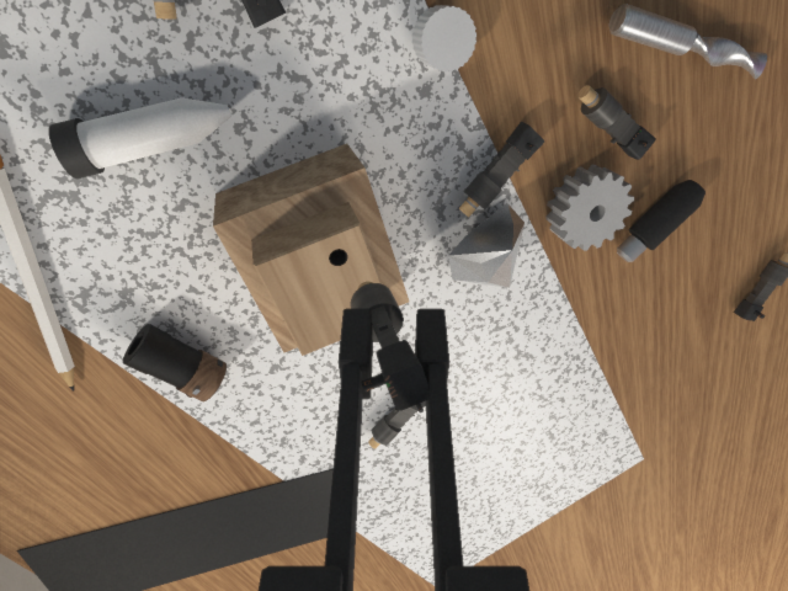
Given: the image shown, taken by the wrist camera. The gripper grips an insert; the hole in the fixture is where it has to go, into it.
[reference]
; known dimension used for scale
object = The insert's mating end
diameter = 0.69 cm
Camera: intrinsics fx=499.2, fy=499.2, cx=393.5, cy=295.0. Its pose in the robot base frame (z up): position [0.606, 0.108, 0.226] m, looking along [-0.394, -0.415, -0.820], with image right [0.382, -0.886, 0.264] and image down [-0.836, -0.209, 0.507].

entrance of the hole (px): (338, 257)
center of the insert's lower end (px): (366, 289)
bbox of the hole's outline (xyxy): [328, 248, 347, 266]
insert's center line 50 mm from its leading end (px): (408, 387)
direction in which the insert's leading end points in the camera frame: [-0.26, -0.51, 0.82]
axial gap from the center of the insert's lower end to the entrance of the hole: 25.0 mm
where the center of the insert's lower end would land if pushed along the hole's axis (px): (352, 257)
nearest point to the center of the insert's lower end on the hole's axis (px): (351, 290)
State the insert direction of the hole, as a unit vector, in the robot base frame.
[0.00, 0.00, -1.00]
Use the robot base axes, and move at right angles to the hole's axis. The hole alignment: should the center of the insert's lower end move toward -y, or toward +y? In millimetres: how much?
+y, 5.0 mm
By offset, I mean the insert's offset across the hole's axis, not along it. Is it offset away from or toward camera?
Away
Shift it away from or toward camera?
Toward
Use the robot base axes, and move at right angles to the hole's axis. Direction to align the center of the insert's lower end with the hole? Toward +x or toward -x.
-x
